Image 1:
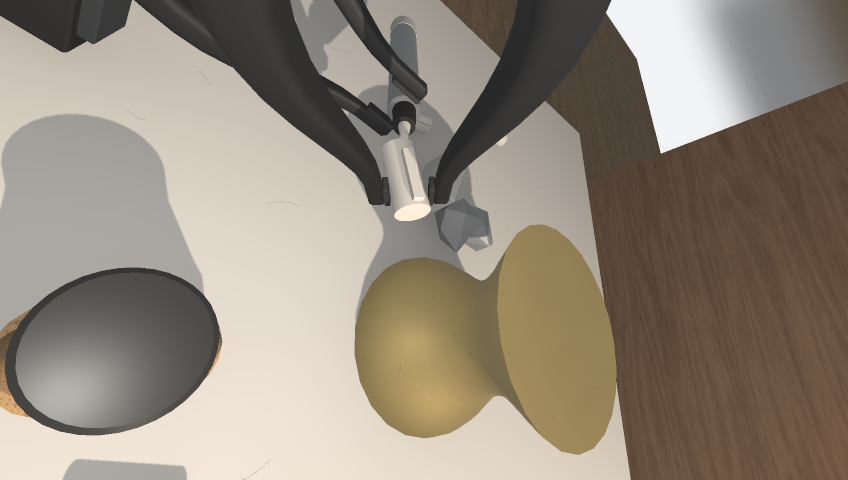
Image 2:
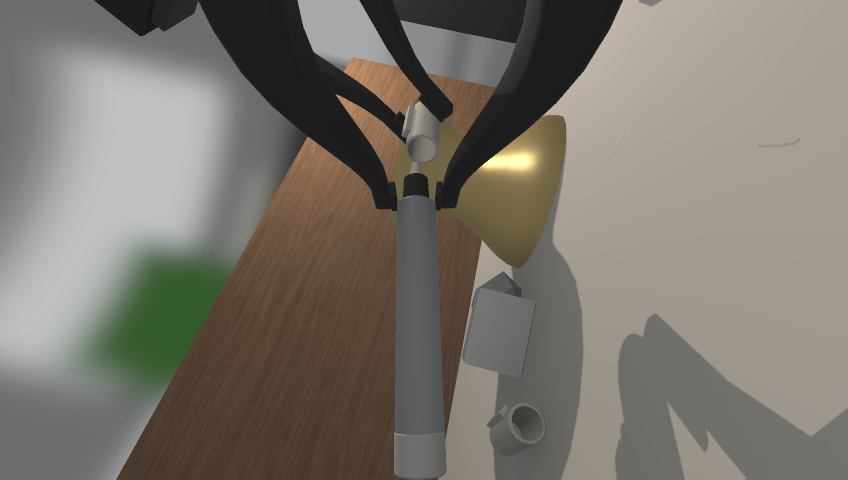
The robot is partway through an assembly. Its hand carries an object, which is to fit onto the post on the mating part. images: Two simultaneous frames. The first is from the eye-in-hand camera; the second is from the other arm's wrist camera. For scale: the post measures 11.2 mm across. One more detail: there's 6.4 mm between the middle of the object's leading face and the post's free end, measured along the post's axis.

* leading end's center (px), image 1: (397, 148)
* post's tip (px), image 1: (404, 137)
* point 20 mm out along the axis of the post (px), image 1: (404, 167)
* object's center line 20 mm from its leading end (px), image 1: (407, 189)
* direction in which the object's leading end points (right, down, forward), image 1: [-0.21, -0.91, 0.35]
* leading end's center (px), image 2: (421, 149)
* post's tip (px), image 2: (415, 164)
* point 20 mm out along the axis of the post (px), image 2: (415, 126)
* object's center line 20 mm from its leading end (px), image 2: (425, 125)
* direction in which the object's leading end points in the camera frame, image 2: [-0.07, 0.74, -0.67]
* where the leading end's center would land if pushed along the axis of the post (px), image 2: (422, 162)
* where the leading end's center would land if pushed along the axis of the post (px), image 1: (398, 139)

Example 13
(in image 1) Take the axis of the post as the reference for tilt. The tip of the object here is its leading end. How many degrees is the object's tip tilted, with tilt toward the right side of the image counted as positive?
-11.0°

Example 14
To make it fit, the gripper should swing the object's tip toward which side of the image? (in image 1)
Right

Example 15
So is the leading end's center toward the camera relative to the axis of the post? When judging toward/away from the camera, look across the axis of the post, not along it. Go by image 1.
no

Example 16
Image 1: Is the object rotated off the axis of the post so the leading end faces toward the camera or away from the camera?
toward

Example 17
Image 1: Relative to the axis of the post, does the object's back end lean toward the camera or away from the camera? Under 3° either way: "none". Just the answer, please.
away

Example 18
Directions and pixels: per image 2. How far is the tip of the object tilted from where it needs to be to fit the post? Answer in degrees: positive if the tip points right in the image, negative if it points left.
-5.2°

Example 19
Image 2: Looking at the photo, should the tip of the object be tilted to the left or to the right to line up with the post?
To the right.
